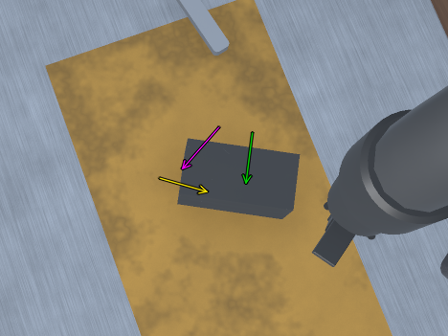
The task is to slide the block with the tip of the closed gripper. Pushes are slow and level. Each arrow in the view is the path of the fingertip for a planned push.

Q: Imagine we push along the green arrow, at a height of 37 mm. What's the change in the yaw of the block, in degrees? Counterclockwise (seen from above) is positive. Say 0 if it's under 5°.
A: -26

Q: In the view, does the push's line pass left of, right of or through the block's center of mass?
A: Right of it

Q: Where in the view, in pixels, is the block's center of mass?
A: (236, 180)

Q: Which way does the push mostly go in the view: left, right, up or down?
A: down

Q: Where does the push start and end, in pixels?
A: From (252, 132) to (246, 182)
